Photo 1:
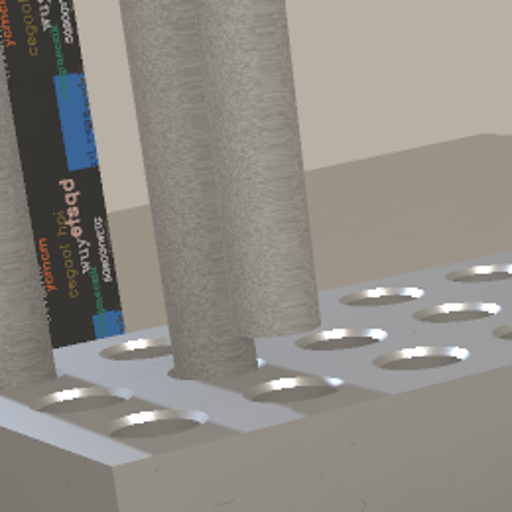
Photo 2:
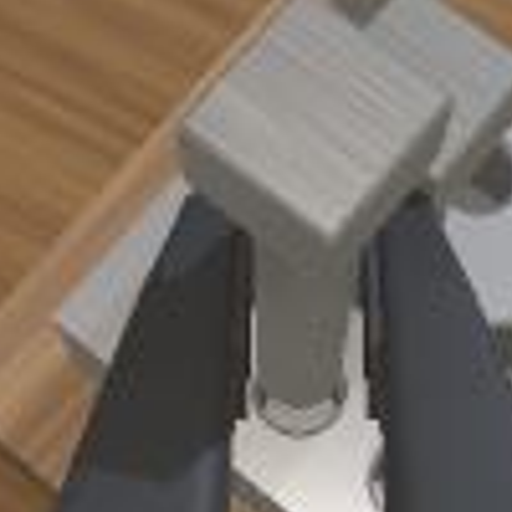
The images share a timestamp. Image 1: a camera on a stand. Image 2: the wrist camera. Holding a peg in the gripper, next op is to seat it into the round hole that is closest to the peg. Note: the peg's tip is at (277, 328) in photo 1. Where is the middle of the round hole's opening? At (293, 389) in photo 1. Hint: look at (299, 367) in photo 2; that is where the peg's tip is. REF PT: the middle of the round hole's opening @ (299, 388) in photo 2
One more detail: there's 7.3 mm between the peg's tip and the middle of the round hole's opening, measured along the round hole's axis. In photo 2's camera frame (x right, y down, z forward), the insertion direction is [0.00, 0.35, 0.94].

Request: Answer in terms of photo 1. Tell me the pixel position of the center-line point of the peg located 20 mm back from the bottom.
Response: (257, 154)
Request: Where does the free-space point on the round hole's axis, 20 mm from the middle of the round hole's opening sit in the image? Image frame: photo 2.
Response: (298, 349)
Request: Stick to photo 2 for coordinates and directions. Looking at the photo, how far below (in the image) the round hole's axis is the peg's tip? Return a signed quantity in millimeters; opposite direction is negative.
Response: -1.0
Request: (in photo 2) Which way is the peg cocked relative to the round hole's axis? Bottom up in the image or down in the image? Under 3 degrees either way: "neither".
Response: neither
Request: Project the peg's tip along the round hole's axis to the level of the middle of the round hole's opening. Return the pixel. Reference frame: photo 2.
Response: (299, 381)
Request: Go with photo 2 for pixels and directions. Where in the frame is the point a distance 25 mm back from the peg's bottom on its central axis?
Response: (302, 313)
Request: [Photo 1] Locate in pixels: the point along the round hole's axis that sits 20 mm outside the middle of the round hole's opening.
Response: (271, 219)
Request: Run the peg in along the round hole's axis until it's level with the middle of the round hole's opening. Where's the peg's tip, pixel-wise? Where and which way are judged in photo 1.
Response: (285, 389)
